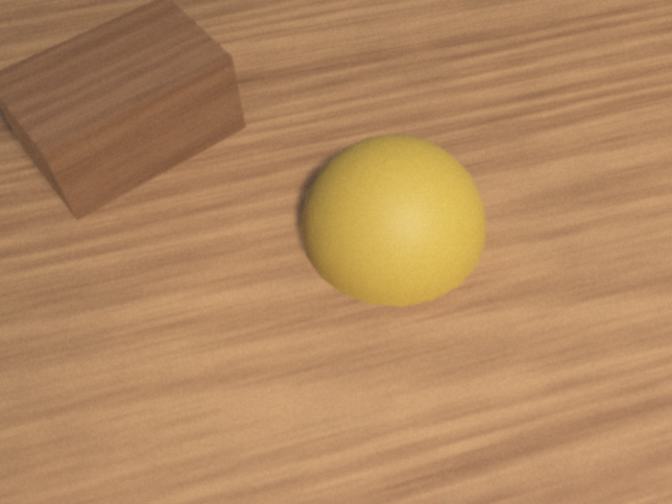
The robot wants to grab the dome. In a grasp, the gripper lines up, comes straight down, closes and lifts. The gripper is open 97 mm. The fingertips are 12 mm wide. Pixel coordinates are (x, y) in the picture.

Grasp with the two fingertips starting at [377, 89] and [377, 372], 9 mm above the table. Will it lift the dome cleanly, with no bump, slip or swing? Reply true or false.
true
